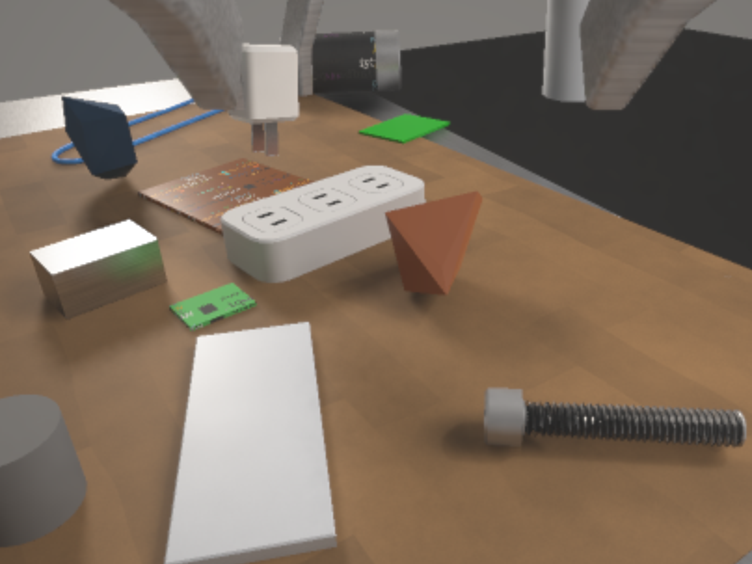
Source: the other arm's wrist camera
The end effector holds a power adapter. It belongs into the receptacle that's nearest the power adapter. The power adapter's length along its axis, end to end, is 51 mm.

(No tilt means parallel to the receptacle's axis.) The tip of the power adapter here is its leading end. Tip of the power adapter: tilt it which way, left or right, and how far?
6.0° to the right
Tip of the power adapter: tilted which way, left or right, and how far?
6.0° to the left
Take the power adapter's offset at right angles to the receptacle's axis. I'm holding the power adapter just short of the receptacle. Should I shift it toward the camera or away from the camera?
I should shift it toward the camera.
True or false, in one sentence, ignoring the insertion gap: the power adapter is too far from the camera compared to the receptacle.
True, it is too far from the camera.
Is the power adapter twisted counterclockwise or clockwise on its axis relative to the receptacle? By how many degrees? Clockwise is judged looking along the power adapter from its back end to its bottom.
Hard to tell from this view: somewhere between 5.0 degrees clockwise and 25.0 degrees counterclockwise. A closer look or another angle would help.
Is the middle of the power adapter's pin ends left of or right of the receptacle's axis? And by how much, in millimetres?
1 mm right
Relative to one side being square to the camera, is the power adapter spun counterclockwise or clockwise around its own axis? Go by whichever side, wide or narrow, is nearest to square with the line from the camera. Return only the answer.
Counterclockwise
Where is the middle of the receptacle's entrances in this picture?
[272, 218]
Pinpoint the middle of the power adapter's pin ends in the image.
[265, 153]
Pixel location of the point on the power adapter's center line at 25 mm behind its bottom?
[263, 101]
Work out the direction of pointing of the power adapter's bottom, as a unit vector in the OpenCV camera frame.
[-0.03, 0.93, 0.36]
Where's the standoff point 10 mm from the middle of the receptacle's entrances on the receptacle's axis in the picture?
[269, 200]
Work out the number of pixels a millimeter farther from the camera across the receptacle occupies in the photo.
0.8
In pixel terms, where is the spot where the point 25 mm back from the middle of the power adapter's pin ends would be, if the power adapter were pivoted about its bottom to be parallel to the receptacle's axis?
[257, 103]
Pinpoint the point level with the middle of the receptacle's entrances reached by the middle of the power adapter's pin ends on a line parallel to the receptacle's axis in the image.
[273, 211]
